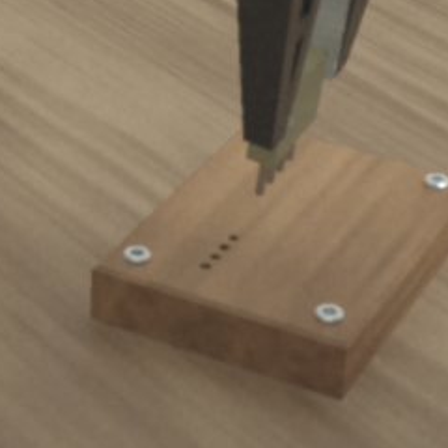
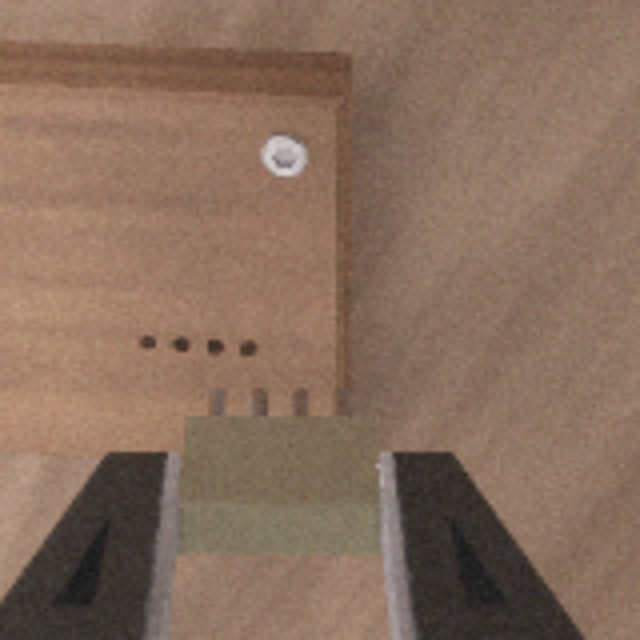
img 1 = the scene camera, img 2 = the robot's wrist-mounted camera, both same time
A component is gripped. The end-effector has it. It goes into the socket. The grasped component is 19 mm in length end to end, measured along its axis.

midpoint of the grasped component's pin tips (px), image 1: [274, 175]
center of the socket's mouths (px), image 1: [219, 251]
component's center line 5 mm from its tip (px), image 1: [279, 149]
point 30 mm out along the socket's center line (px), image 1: [231, 88]
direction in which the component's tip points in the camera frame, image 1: [-0.06, 0.73, 0.68]
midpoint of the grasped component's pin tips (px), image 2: [279, 394]
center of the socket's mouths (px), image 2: [198, 347]
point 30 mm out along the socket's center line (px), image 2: [142, 554]
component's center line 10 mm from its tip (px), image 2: [279, 459]
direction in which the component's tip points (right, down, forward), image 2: [0.00, -0.33, 0.94]
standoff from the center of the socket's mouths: 23.5 mm
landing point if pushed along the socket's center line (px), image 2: [307, 245]
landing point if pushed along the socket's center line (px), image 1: [262, 305]
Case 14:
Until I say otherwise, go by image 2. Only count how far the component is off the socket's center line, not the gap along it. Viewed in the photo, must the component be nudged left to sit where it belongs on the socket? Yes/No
Yes
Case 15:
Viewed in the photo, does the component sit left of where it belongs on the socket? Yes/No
No
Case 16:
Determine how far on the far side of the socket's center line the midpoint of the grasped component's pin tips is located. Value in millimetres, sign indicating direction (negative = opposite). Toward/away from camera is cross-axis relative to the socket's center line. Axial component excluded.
-15.0
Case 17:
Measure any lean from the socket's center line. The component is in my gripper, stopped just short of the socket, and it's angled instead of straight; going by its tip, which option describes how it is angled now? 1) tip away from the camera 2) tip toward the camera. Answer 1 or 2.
1
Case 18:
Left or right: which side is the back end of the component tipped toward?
Right
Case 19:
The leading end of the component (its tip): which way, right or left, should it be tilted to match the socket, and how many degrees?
Right, 5°
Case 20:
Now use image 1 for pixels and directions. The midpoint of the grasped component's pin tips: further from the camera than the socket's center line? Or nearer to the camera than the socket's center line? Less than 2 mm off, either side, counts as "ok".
nearer
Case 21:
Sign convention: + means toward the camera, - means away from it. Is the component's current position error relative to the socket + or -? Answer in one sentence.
The error is +.
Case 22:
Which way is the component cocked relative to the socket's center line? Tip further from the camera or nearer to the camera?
further
